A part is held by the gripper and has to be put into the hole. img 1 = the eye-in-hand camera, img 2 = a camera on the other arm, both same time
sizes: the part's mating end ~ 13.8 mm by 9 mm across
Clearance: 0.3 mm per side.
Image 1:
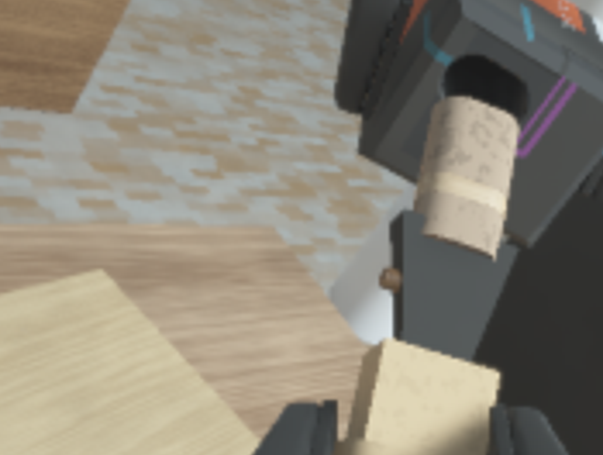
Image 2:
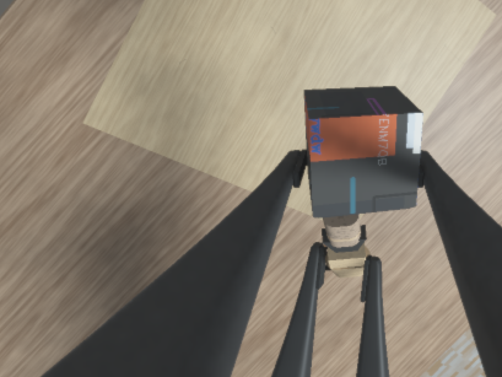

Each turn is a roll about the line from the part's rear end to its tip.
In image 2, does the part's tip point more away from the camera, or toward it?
Toward

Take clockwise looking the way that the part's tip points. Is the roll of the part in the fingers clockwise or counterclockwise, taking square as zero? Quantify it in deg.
21° clockwise

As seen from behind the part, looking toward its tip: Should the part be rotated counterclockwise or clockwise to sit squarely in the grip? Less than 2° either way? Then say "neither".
Counterclockwise
